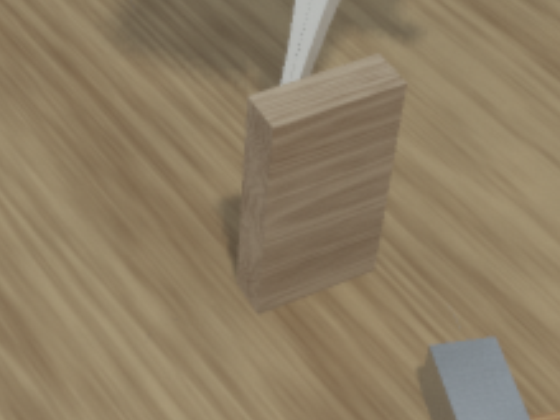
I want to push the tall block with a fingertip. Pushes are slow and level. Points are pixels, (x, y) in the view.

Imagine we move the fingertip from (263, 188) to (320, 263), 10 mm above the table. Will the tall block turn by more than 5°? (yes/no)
yes
